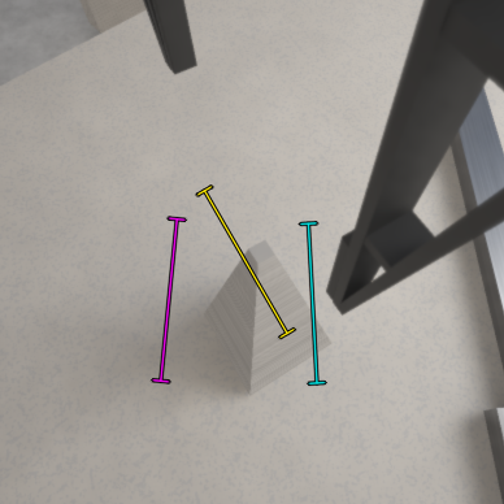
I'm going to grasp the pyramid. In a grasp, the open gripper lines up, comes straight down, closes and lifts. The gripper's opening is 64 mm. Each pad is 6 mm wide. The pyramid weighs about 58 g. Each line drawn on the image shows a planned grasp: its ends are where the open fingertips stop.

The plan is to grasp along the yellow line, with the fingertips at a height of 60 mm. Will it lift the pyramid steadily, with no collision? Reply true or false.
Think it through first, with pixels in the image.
Open fingertips: [204, 190] and [287, 333]
Way in: clear.
The fingers overlap it by 26 mm from their tips.
Width at the pads: 17 mm
Once gripped, the pads press on it about 15° from head-on.
Weight: about 58 g
Center of mass: [266, 312], 2 mm horizontally from the middle of where it's gripped
The pads can hold that.
Answer: true
